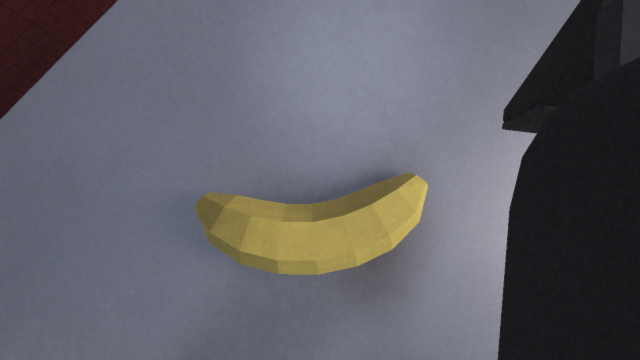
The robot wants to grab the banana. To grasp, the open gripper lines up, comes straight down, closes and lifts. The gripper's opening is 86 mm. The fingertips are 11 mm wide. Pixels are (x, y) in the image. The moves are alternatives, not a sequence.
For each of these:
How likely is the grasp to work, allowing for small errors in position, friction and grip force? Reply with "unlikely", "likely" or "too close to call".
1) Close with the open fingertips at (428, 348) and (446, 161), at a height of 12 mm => unlikely
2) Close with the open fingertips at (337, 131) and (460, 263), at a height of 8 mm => likely
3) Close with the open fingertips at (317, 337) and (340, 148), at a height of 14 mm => too close to call
